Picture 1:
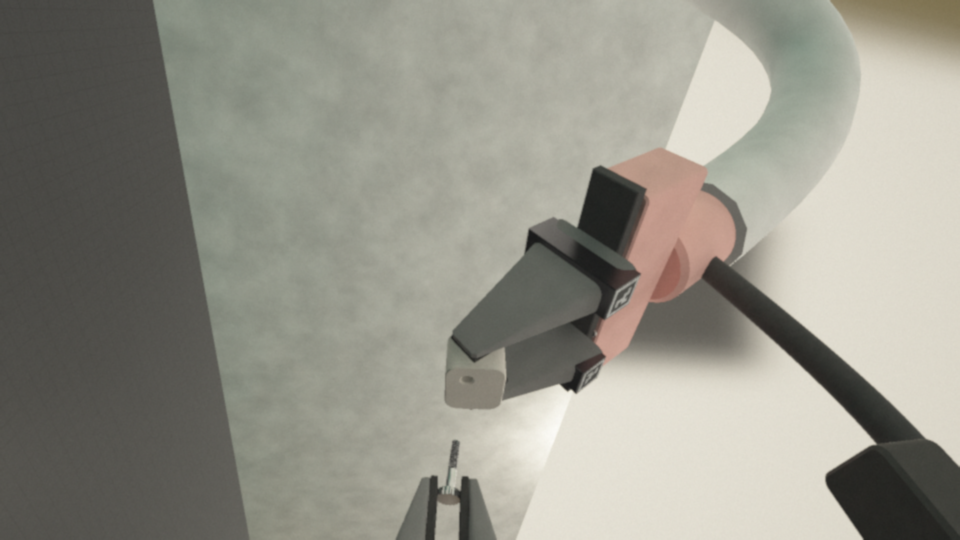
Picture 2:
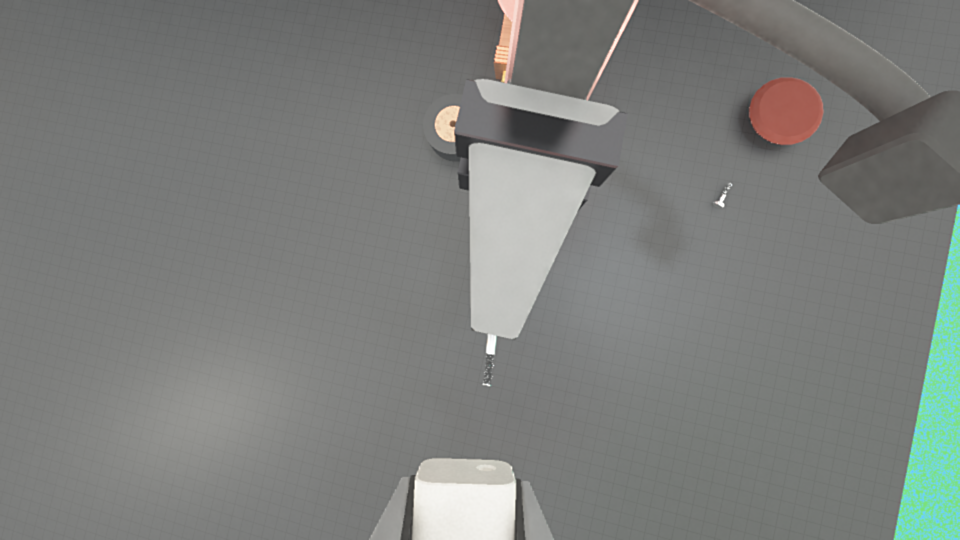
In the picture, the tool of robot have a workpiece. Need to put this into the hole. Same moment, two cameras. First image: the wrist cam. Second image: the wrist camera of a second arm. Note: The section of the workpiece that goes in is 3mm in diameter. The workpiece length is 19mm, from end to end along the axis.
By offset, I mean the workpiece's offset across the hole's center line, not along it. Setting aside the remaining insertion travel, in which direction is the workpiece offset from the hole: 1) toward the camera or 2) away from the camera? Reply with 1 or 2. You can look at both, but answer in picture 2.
2
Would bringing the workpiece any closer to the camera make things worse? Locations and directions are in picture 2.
No
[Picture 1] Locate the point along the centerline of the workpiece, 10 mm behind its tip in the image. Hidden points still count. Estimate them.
[452, 471]
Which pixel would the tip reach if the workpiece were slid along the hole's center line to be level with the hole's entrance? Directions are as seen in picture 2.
[484, 464]
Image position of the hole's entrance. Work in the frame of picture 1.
[467, 380]
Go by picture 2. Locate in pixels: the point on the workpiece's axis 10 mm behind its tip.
[490, 352]
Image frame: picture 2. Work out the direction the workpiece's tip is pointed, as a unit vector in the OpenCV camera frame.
[-0.11, 0.97, -0.23]
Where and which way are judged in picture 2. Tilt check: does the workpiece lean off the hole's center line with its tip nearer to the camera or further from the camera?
Nearer
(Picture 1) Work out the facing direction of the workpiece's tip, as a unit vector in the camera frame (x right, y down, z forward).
[0.08, -0.59, 0.81]
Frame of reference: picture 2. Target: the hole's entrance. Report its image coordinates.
[486, 467]
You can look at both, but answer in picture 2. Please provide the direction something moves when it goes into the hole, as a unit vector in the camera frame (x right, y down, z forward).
[-0.04, 0.99, -0.14]
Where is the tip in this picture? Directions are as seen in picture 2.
[486, 385]
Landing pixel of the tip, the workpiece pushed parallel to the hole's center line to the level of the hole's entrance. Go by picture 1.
[458, 381]
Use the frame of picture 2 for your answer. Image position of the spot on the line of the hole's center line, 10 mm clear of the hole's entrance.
[487, 432]
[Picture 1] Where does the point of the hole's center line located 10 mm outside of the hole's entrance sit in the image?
[466, 404]
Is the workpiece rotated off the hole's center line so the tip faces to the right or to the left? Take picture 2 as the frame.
Left
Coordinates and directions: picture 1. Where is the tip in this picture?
[456, 441]
